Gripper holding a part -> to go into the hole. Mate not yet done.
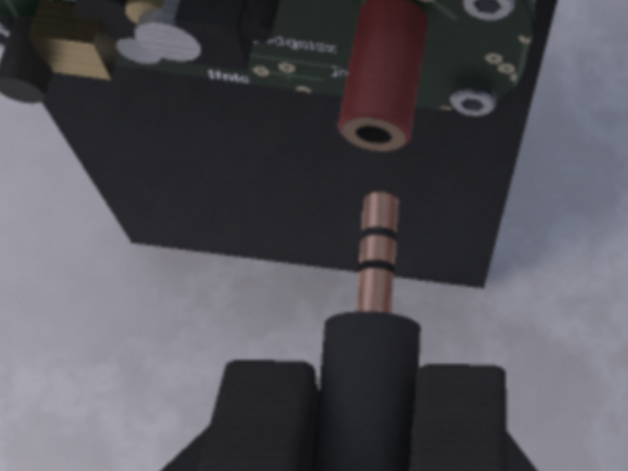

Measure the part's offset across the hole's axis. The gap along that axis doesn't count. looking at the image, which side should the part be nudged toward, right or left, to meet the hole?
left

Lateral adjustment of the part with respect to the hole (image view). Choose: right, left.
Left

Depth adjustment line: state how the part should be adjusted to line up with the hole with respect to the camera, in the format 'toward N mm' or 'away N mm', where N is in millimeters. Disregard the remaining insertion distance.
away 0.9 mm

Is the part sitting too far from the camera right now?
No

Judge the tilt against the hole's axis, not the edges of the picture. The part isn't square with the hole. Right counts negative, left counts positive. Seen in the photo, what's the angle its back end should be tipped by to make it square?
5°

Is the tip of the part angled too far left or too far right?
Too far left

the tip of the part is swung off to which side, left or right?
left
